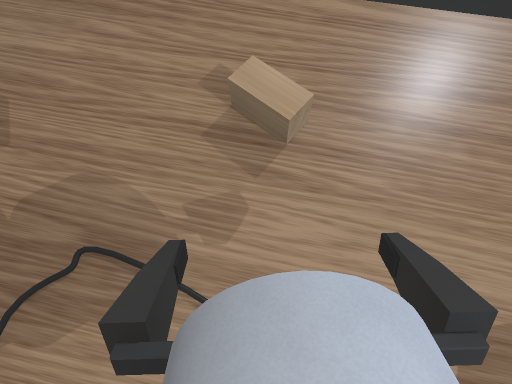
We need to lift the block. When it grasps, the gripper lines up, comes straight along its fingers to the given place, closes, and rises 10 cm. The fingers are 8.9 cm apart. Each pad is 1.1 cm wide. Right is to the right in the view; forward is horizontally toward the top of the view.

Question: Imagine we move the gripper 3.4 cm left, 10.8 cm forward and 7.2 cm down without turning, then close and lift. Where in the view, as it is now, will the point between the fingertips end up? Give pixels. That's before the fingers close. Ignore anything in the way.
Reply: [230, 131]

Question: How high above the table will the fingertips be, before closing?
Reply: 1.0 cm

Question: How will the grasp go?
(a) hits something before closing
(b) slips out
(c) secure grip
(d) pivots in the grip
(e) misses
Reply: a
